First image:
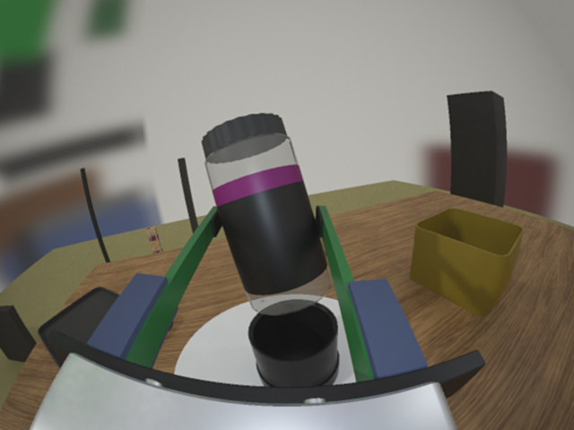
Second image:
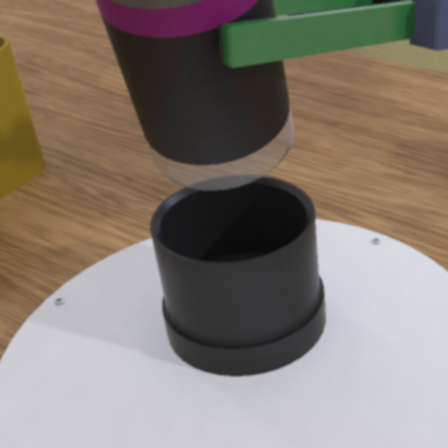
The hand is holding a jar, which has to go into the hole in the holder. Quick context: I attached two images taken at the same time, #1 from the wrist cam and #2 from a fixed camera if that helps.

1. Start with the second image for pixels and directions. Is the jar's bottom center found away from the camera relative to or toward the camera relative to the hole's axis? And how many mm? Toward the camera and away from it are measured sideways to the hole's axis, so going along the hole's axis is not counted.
away, 3.1 mm
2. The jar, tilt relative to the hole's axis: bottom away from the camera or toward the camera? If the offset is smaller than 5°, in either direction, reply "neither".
away
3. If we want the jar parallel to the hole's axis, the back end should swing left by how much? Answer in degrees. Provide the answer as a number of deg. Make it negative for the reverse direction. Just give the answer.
-5
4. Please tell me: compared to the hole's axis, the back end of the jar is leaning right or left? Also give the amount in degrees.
left, 5°
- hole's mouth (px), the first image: (292, 326)
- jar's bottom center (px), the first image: (291, 294)
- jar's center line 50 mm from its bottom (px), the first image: (268, 221)
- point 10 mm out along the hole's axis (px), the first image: (291, 316)
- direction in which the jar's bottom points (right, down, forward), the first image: [0.29, 0.95, 0.08]
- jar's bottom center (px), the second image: (223, 141)
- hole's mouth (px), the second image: (233, 215)
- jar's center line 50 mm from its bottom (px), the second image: (194, 30)
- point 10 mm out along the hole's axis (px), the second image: (230, 194)
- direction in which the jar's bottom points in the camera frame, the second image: [0.07, 0.61, 0.79]
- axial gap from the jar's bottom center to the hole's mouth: 31.7 mm
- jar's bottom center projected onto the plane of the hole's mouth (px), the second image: (232, 211)
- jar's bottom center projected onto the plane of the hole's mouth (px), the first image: (296, 327)
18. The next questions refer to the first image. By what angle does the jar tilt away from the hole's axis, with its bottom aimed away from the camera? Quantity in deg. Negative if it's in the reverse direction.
-12
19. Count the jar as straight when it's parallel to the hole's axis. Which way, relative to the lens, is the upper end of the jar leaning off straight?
Away from the lens
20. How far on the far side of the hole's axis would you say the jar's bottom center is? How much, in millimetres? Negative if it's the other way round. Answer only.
-1.7
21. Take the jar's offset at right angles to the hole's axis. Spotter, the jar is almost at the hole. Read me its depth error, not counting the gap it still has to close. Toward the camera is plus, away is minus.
+1.7 mm
